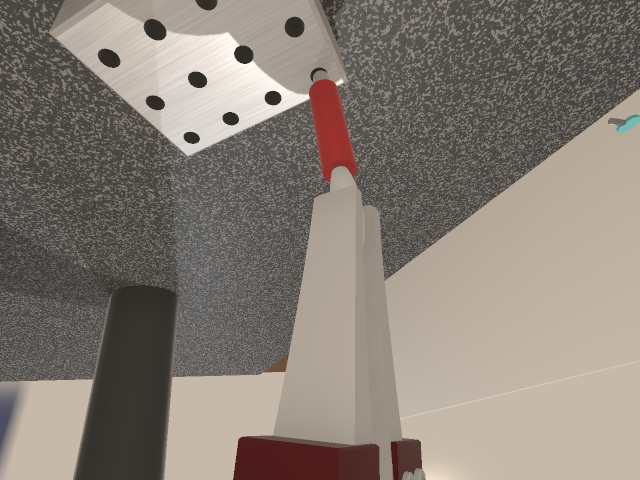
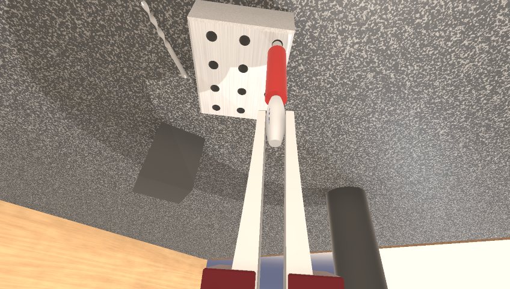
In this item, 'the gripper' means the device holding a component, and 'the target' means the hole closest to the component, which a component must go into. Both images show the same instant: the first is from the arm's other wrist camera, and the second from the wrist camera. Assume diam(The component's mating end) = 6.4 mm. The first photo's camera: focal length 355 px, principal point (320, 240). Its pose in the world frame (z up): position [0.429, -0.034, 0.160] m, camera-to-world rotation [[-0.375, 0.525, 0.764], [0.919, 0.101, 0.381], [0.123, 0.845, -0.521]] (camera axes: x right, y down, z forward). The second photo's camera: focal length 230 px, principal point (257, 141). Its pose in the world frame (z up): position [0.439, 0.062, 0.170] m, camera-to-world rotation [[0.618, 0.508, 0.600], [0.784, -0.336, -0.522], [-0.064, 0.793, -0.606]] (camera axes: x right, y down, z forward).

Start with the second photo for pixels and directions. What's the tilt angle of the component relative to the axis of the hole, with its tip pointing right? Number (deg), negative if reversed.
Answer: 0
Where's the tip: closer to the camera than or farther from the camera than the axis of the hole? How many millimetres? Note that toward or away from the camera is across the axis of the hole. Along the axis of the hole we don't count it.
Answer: 0.6 mm closer
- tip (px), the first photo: (320, 77)
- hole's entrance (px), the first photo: (319, 75)
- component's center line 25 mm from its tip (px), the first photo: (328, 118)
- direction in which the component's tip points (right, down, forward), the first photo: [-0.12, -0.85, 0.52]
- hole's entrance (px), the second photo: (277, 44)
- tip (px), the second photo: (277, 45)
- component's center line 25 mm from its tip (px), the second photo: (276, 68)
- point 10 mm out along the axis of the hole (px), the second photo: (277, 53)
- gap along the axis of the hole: 1.8 mm
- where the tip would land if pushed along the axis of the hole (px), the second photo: (277, 43)
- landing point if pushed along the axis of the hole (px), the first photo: (319, 74)
